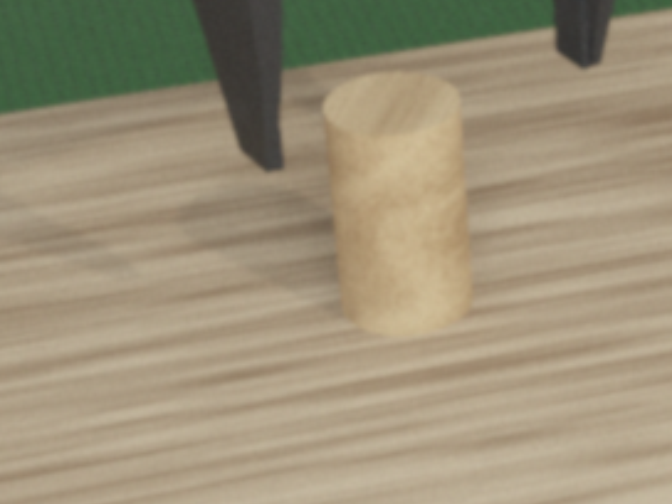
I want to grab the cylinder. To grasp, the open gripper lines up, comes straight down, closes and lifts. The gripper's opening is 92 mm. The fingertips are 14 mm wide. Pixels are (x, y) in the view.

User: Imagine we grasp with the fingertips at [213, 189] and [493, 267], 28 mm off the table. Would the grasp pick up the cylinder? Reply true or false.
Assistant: true
